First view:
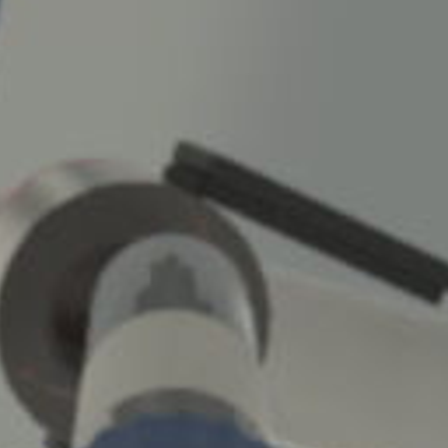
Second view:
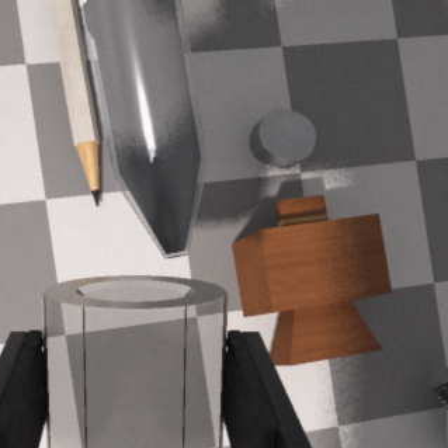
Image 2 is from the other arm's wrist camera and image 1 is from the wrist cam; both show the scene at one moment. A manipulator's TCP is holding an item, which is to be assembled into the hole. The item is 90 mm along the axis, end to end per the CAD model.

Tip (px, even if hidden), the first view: (170, 274)
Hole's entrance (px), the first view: (134, 323)
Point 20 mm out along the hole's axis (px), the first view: (158, 351)
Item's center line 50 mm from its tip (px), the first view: (172, 419)
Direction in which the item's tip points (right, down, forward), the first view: [0.01, -0.37, 0.93]
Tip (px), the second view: (176, 256)
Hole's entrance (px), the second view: (134, 290)
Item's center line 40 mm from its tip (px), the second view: (135, 27)
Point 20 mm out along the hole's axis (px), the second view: (134, 179)
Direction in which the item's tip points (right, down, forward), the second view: [0.19, 0.97, 0.17]
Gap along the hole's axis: 0.63 cm
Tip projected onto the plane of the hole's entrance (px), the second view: (175, 290)
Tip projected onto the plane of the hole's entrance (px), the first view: (162, 268)

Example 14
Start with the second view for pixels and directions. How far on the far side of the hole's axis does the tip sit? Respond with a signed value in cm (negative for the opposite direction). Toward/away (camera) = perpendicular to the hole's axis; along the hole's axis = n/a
-0.01

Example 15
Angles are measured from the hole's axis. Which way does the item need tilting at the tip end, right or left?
Left

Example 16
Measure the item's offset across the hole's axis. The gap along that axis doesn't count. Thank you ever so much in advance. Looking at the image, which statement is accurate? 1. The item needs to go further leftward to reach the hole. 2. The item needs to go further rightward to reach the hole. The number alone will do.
1

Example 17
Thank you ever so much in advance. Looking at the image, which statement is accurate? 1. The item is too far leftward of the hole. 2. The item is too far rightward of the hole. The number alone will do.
2

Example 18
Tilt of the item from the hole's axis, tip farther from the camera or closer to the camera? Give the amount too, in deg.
Closer, 4°

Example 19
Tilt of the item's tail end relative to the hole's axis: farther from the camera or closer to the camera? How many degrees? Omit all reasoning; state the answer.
Farther, 4°
